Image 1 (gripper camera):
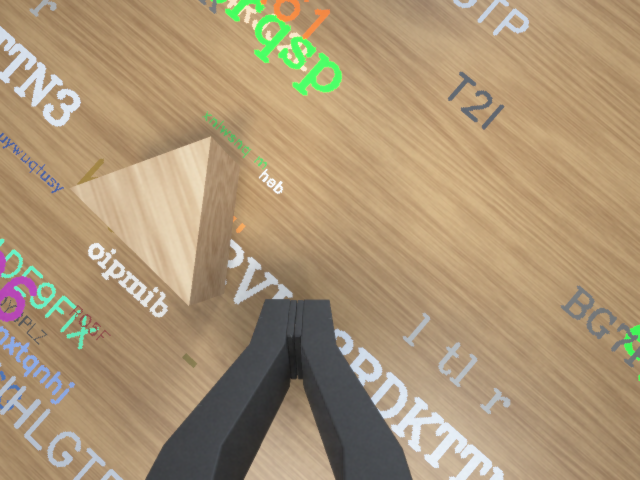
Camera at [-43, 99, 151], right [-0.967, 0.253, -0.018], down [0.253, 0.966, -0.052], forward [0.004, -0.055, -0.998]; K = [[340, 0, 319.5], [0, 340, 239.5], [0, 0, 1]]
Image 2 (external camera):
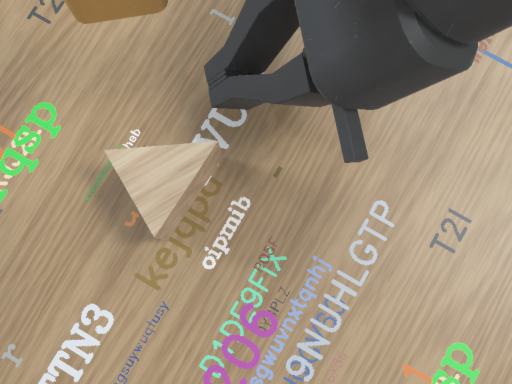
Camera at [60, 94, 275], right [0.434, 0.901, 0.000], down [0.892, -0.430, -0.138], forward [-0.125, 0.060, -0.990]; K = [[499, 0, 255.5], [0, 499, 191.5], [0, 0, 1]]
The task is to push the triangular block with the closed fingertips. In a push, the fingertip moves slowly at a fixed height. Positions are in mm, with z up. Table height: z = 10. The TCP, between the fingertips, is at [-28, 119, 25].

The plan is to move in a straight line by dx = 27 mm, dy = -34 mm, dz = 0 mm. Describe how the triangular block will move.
It slides, and turns clockwise by about 25° (seen from above).

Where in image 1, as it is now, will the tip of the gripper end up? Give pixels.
[205, 251]
